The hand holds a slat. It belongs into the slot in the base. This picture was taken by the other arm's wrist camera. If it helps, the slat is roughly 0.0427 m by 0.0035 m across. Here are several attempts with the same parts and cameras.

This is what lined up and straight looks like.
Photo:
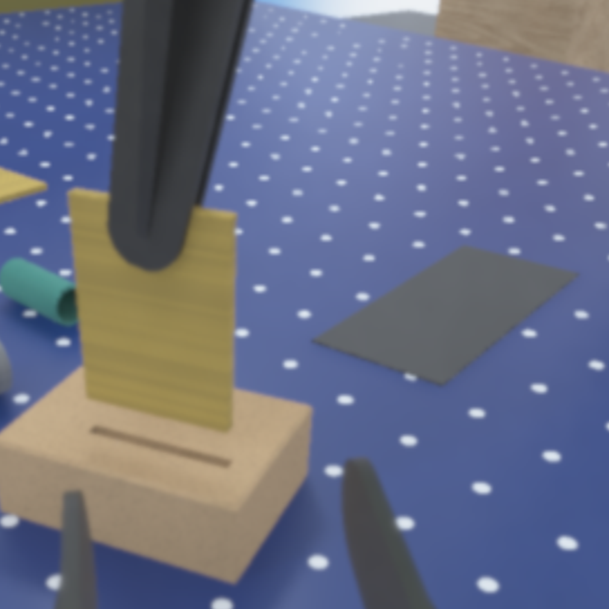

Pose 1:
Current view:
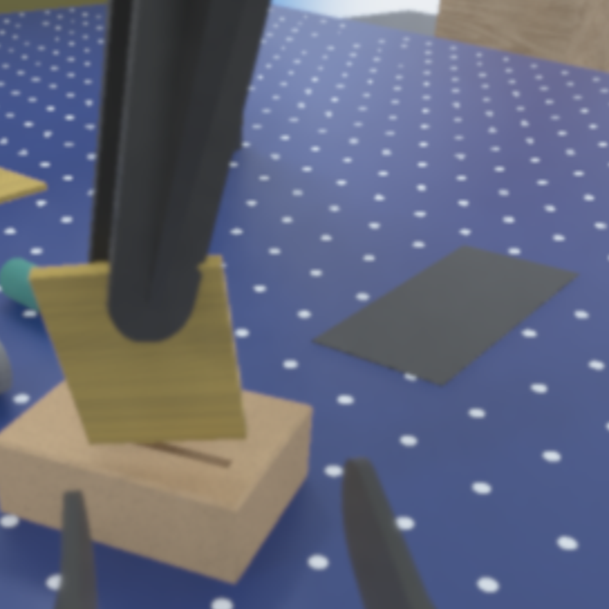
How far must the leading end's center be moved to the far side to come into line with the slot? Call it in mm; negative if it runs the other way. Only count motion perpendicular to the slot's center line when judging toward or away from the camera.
6.2
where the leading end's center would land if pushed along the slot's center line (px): (168, 458)
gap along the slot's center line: 6.6 mm

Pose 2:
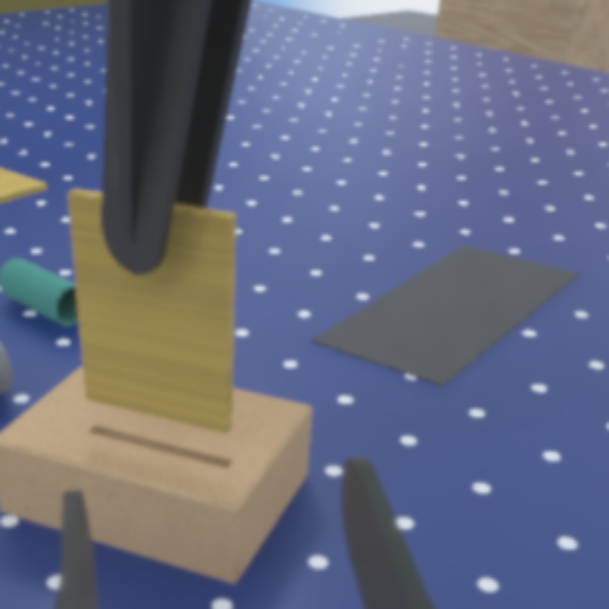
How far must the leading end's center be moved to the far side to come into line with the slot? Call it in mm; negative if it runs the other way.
-0.1
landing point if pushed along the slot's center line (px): (158, 446)
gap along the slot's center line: 10.4 mm

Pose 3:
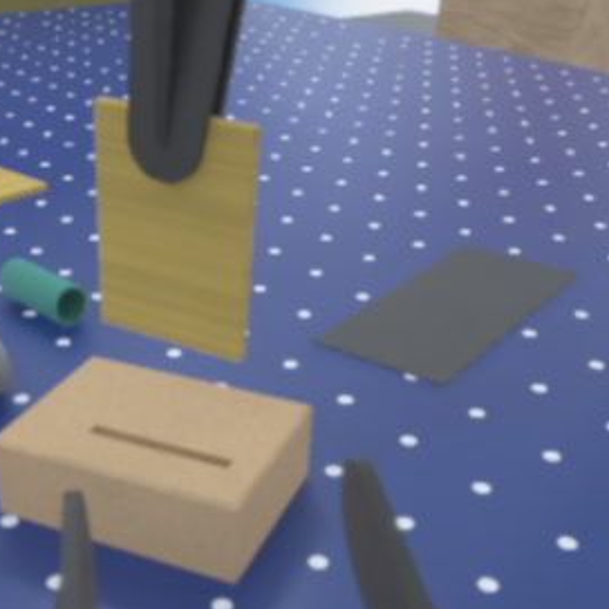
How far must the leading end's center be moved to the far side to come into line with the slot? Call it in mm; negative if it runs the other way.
-7.6
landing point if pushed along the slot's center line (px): (173, 431)
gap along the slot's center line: 28.7 mm

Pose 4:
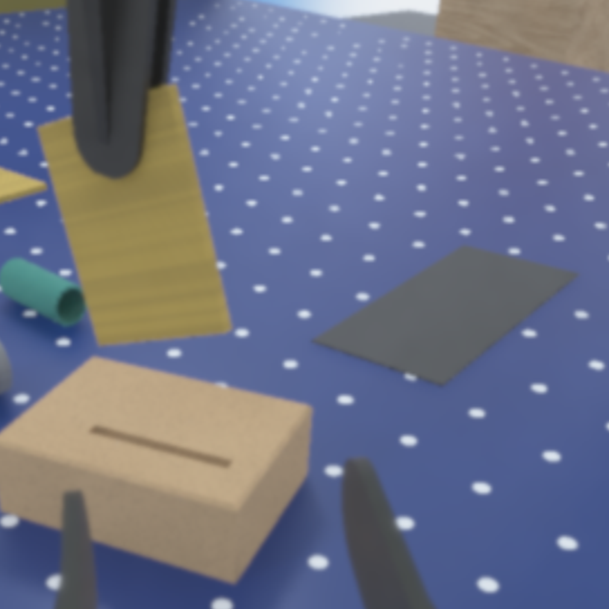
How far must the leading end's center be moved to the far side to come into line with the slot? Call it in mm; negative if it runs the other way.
-4.0
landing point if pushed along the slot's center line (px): (165, 438)
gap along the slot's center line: 30.8 mm

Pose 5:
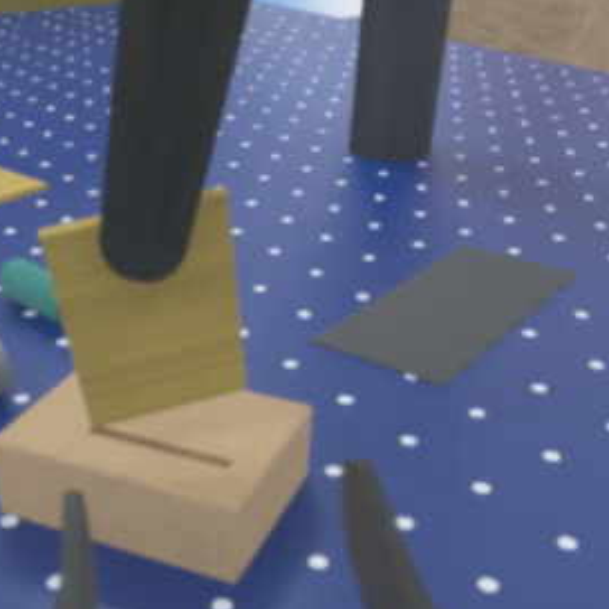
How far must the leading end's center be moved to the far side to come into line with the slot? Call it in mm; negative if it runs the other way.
1.8
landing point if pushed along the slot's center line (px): (169, 449)
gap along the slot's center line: 14.0 mm

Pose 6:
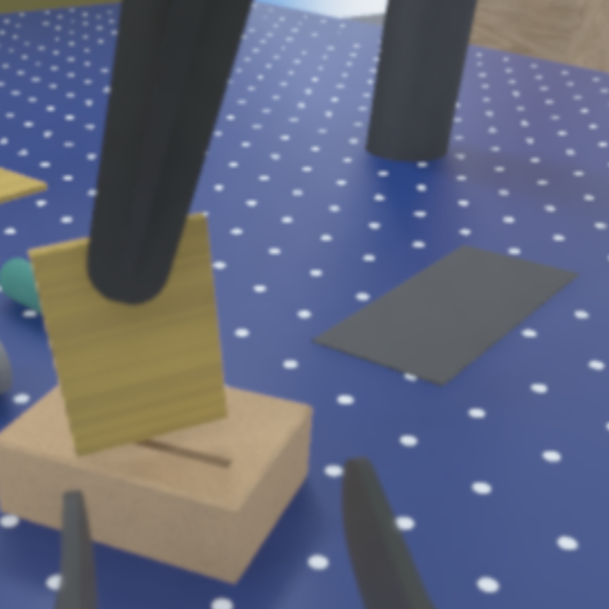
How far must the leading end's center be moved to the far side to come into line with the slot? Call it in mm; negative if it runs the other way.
1.5
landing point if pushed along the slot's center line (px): (152, 449)
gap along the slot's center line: 4.7 mm

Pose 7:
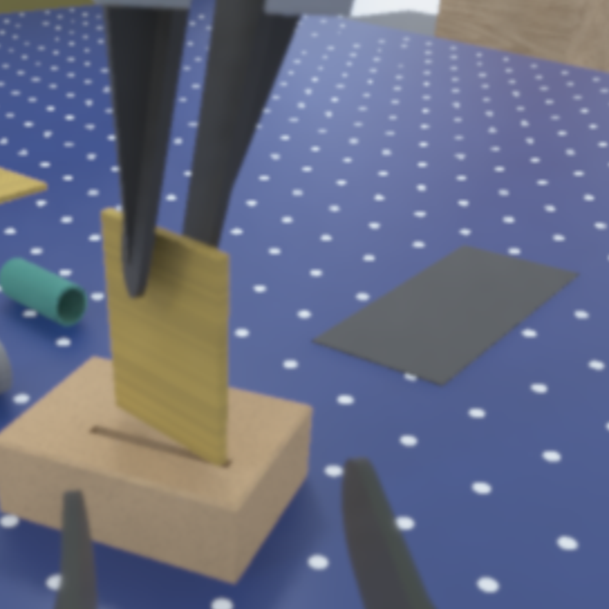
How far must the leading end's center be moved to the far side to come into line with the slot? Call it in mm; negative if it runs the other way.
-1.2
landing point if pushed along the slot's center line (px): (169, 443)
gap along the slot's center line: 3.5 mm
